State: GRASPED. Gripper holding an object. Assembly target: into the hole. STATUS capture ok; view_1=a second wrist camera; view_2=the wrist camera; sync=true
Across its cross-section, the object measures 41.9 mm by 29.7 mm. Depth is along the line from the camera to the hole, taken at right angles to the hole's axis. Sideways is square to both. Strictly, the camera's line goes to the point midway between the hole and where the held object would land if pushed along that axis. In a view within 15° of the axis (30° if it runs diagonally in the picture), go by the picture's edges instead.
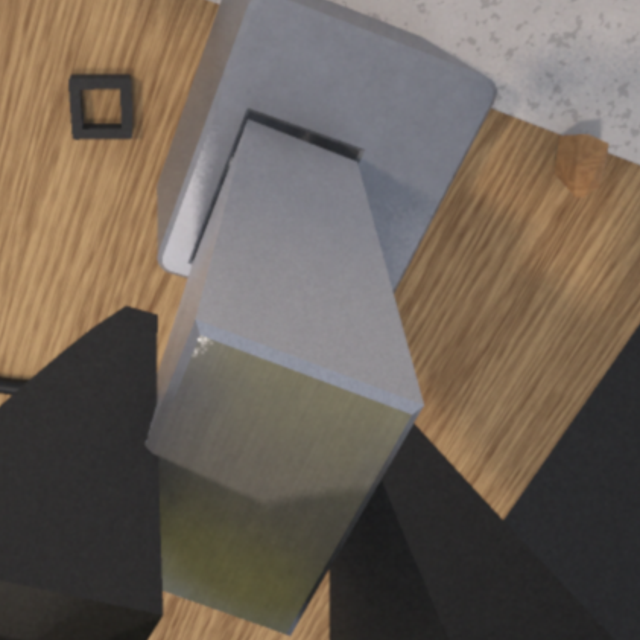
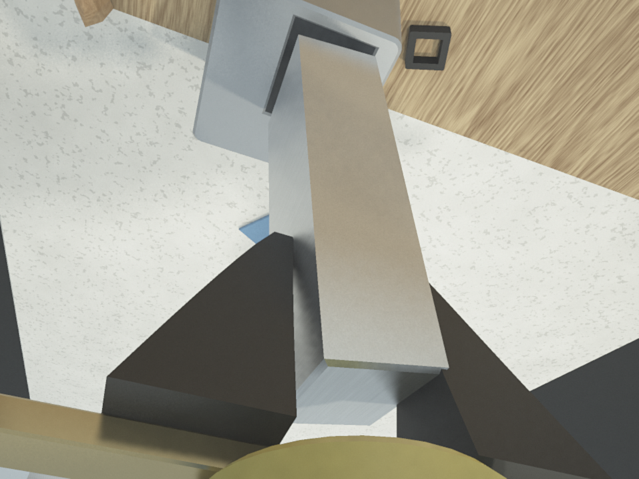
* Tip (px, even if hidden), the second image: (318, 90)
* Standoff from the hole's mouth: 4.9 mm

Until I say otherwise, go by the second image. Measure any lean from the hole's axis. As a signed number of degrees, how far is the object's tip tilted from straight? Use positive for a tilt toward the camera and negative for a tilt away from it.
+2°

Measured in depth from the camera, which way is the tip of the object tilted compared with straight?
Toward the camera
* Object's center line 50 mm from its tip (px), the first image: (265, 286)
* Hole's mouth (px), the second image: (316, 82)
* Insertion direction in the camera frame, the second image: [0.09, -0.77, 0.64]

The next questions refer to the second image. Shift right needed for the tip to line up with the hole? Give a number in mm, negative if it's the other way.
-1.3

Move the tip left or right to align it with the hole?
Left
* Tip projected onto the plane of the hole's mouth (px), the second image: (319, 83)
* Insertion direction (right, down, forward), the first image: [-0.05, -0.48, 0.88]
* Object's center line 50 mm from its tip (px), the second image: (328, 185)
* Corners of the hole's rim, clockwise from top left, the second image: (294, 17), (376, 48), (334, 136), (264, 112)
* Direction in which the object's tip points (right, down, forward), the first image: [0.11, -0.42, 0.90]

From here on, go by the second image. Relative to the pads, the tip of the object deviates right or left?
Left
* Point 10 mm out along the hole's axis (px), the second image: (314, 97)
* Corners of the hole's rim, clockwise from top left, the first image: (249, 112), (360, 151), (295, 293), (191, 261)
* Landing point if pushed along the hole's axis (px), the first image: (269, 206)
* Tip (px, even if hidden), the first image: (271, 213)
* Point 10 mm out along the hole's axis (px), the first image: (278, 222)
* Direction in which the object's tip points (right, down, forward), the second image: [-0.07, -0.81, 0.59]
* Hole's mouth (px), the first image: (273, 208)

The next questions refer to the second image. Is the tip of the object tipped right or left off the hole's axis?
Left

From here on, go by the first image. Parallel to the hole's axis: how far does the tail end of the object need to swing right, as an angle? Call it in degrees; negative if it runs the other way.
7

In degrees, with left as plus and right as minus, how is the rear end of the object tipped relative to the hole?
+7°
